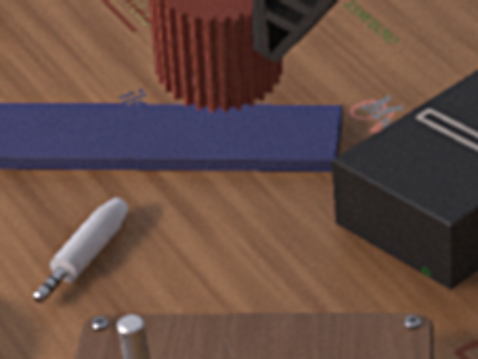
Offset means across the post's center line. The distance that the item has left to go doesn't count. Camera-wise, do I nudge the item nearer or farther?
nearer
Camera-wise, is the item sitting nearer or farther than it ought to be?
farther
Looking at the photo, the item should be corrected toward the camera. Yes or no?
Yes
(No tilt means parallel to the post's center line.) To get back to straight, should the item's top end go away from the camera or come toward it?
Away
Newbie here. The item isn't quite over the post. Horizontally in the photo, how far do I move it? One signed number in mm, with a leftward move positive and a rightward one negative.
+26.4 mm
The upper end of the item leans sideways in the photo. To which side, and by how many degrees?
Right, 3°
